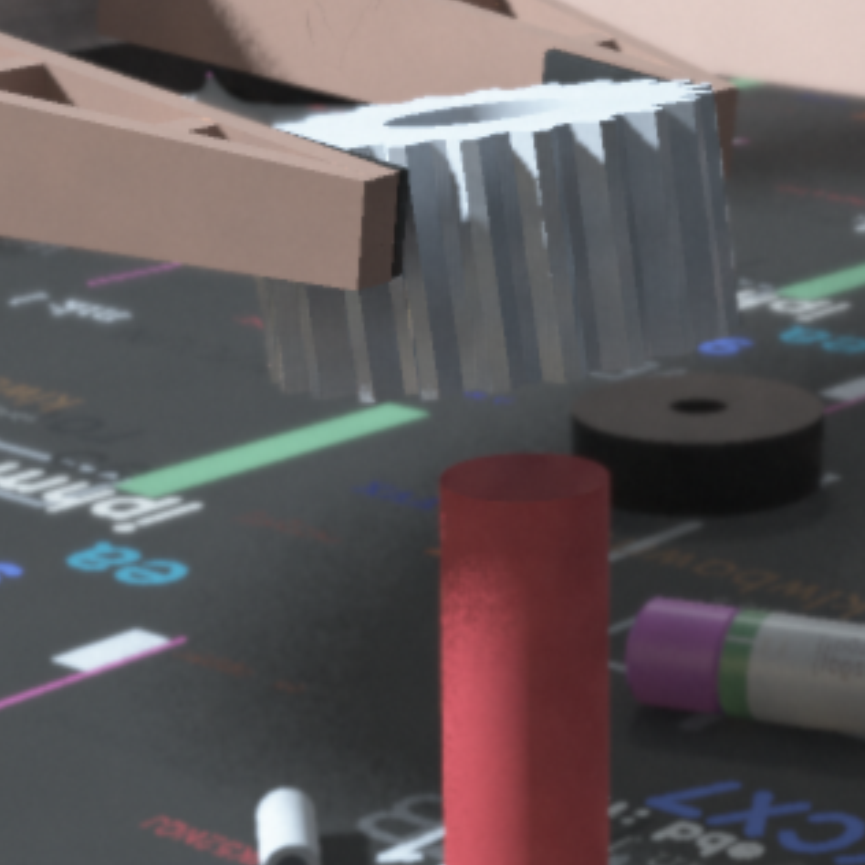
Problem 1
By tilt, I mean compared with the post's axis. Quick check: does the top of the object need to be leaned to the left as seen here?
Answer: No.
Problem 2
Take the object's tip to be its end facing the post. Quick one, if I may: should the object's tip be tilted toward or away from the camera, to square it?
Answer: Away
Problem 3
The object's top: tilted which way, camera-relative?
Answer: Away from the camera.
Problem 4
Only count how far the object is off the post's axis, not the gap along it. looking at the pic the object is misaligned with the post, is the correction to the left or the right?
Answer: to the right
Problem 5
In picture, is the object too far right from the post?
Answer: No
